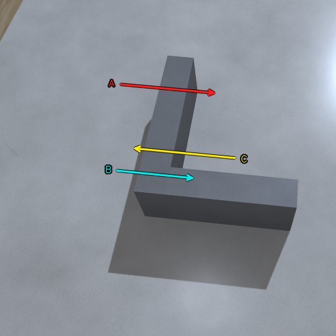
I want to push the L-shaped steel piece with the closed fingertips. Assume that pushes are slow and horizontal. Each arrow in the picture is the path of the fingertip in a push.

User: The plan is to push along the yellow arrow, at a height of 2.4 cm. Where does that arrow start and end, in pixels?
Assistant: From (234, 158) to (135, 148)

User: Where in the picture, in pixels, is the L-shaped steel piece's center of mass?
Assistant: (194, 160)

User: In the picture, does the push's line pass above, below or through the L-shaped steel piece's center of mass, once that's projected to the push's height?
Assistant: Through it

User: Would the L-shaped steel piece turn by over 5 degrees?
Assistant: No.
